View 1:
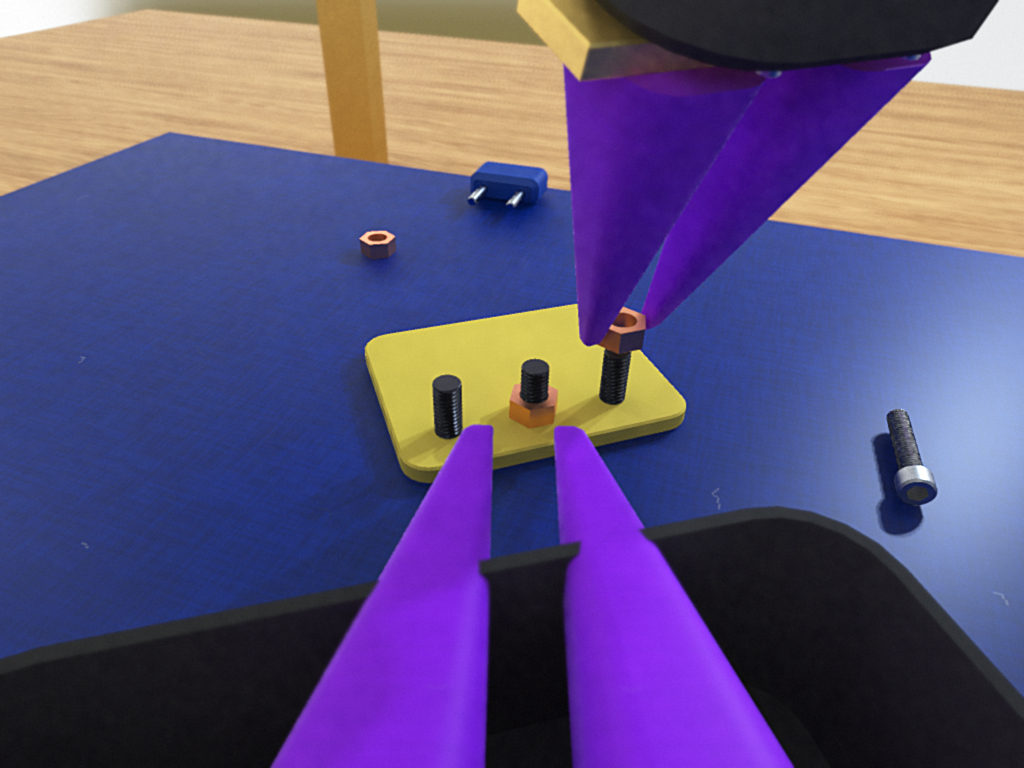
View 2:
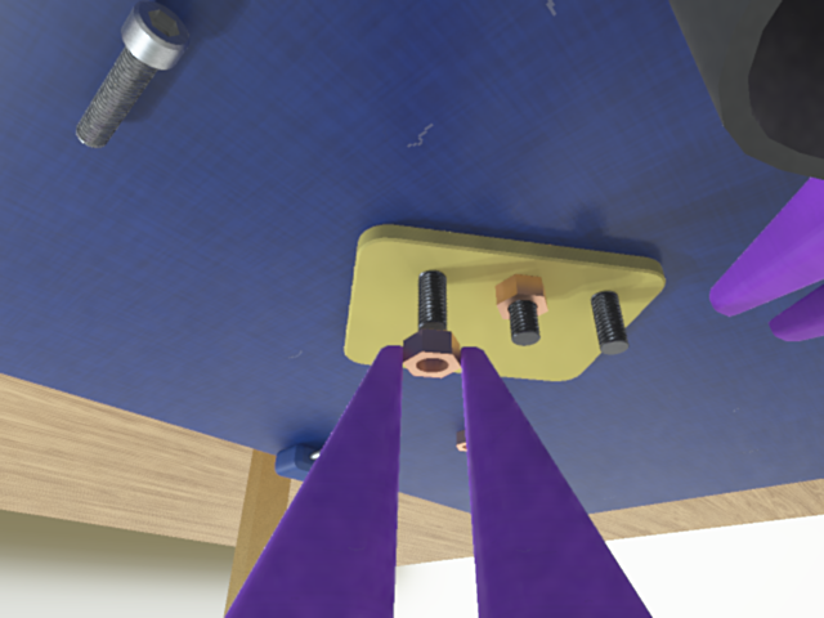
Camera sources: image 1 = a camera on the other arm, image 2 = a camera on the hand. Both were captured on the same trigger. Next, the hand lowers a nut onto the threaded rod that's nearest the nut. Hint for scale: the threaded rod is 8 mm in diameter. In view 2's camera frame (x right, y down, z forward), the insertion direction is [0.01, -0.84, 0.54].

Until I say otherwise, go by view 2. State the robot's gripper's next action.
It's lined up and straight, so push it straight on.
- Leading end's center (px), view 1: [619, 340]
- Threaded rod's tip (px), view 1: [617, 350]
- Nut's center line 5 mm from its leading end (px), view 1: [621, 325]
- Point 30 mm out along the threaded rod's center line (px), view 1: [630, 254]
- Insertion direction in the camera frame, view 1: [-0.02, 0.81, 0.58]
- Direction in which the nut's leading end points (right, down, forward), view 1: [-0.02, 0.81, 0.59]
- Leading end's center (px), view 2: [432, 341]
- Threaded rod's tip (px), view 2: [432, 330]
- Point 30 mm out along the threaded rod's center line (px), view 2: [432, 442]
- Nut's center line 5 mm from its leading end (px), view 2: [432, 359]
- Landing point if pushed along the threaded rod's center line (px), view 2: [432, 330]
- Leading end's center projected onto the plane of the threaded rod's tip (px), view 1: [618, 350]

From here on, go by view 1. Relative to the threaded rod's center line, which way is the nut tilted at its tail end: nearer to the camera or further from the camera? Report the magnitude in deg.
0 degrees

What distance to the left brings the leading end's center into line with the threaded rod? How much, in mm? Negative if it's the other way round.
+0.1

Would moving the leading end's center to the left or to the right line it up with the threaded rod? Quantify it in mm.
0.1 mm left
